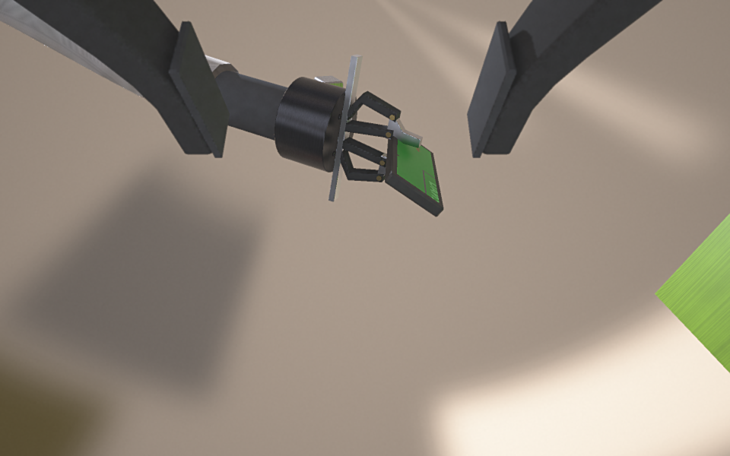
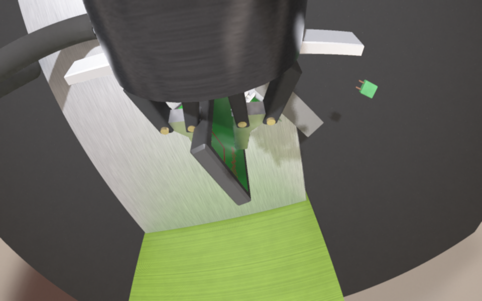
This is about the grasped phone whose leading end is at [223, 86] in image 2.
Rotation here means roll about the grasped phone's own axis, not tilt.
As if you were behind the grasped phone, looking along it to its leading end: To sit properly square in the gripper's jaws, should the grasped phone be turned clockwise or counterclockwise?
Clockwise
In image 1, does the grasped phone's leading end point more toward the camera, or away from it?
Toward
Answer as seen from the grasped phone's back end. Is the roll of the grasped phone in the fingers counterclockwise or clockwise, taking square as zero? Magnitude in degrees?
Counterclockwise, 24 deg
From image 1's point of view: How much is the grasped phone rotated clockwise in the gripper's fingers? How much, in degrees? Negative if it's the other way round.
+24
